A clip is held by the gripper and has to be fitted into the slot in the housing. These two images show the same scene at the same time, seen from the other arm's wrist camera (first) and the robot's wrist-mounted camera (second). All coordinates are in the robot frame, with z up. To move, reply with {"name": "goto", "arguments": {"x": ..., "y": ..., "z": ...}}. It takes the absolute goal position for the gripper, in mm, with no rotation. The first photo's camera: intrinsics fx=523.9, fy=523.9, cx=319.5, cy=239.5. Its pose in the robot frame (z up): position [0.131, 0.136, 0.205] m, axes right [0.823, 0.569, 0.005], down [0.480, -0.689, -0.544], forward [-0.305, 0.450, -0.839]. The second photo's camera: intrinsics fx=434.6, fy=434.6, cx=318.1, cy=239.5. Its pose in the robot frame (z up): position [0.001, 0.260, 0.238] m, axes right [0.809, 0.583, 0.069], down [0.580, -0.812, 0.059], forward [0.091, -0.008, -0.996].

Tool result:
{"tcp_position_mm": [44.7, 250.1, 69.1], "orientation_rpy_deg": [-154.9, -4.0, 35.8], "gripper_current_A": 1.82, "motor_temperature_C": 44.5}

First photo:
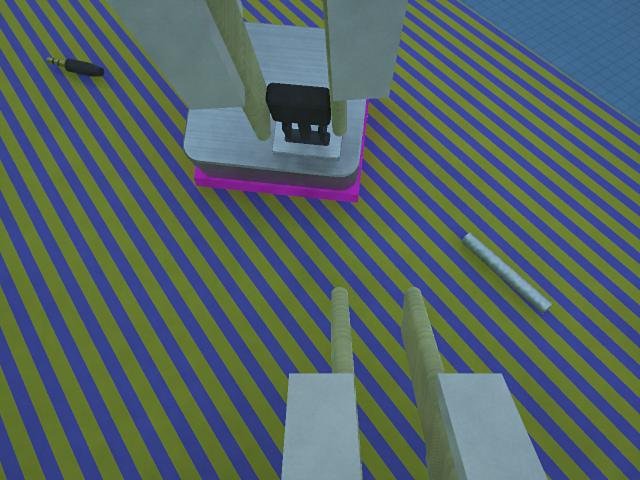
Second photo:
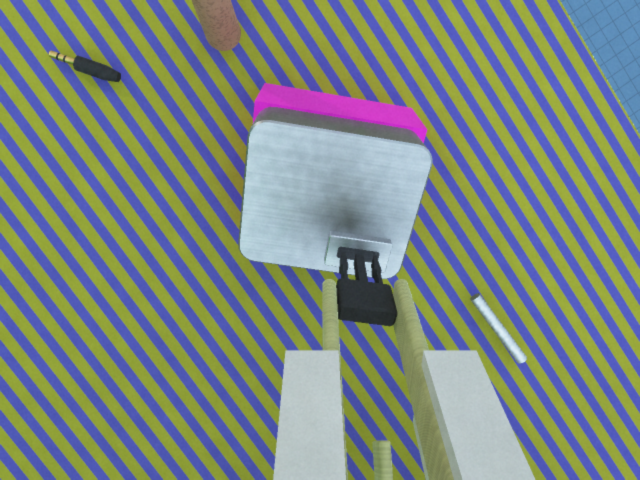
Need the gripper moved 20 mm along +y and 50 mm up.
{"name": "goto", "arguments": {"x": 44.7, "y": 270.1, "z": 119.1}}
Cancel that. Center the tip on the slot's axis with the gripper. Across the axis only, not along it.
{"name": "goto", "arguments": {"x": 44.7, "y": 250.3, "z": 69.2}}
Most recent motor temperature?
44.5 C
